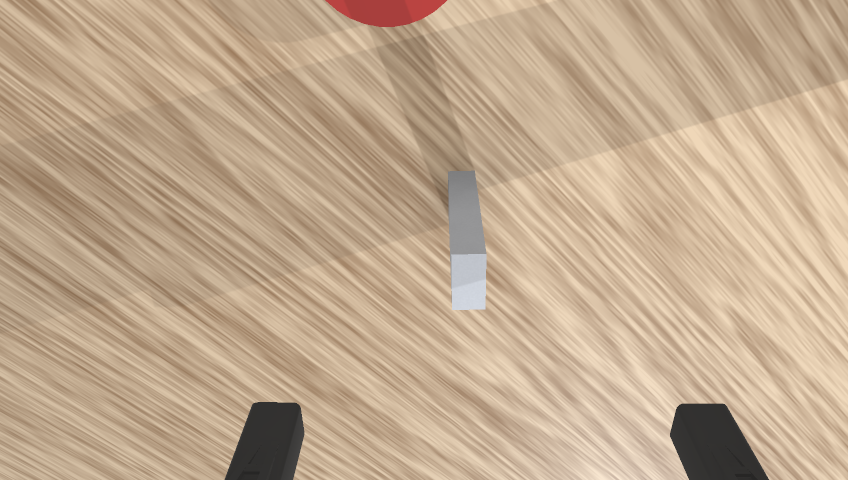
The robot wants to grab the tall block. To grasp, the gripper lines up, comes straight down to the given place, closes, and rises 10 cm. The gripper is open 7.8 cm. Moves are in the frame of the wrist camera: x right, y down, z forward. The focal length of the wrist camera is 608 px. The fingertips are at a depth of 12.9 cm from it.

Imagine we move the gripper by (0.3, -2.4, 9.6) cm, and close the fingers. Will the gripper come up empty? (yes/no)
no

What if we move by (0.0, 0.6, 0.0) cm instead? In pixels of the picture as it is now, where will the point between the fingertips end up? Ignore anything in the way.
(486, 445)

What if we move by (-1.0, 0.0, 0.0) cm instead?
(441, 420)

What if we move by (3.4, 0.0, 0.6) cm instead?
(636, 411)

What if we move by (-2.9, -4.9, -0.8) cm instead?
(345, 183)

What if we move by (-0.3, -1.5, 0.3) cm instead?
(469, 344)

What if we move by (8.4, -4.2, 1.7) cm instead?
(829, 223)

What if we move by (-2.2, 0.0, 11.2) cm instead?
(401, 336)

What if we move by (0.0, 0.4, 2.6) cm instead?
(477, 406)
